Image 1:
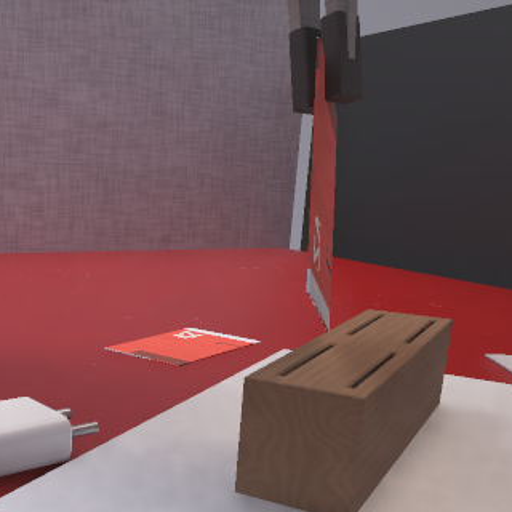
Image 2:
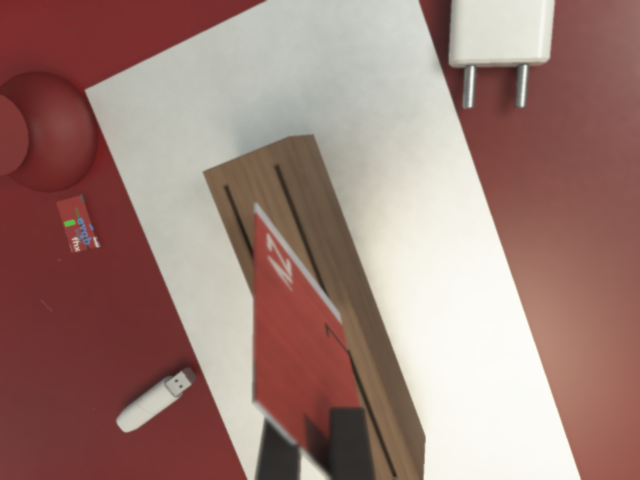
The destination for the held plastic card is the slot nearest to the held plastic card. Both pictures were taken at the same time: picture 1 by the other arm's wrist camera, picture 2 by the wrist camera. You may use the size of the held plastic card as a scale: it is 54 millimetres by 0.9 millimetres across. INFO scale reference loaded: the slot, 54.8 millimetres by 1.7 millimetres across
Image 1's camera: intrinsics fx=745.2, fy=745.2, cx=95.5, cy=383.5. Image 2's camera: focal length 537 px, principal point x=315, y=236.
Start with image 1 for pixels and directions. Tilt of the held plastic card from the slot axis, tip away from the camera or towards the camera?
Towards

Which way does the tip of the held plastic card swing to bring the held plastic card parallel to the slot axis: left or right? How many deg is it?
Left, 4 degrees

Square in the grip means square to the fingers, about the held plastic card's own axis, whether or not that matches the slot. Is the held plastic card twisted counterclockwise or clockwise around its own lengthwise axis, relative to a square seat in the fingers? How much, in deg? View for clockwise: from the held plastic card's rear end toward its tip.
Counterclockwise, 31 degrees

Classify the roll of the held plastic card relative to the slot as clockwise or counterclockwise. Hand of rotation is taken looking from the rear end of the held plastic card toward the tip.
Counterclockwise

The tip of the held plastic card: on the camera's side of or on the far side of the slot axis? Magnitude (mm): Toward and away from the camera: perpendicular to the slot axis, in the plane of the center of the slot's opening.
Far side, 6.4 mm

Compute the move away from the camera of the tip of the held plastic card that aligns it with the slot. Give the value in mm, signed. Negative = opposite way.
-6.4
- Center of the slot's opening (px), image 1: x=309, y=358
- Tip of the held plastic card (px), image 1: x=318, y=313
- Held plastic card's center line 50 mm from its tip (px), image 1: x=324, y=175
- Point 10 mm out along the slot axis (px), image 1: x=312, y=329
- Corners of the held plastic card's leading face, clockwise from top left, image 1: x=307, y=292, x=309, y=292, x=328, y=330, x=326, y=330
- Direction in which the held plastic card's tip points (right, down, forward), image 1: [-0.08, 0.99, -0.14]
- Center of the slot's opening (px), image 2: x=302, y=235
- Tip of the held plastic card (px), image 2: x=299, y=261
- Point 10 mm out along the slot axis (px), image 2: x=295, y=241
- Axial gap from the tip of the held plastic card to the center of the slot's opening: 14.4 mm
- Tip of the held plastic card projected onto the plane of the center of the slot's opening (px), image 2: x=309, y=252
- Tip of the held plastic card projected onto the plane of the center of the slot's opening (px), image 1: x=314, y=354
